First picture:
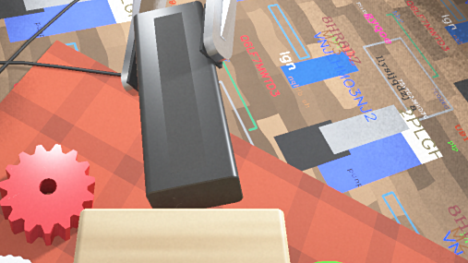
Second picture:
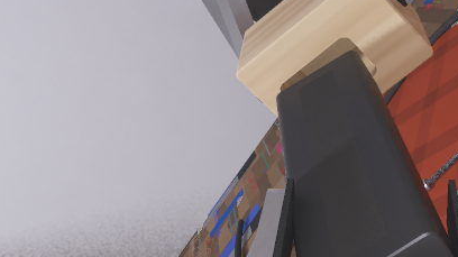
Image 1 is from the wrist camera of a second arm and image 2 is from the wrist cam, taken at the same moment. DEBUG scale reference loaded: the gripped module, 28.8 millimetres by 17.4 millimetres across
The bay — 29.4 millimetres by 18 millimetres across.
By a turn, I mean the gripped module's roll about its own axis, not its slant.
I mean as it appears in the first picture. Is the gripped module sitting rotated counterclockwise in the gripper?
No
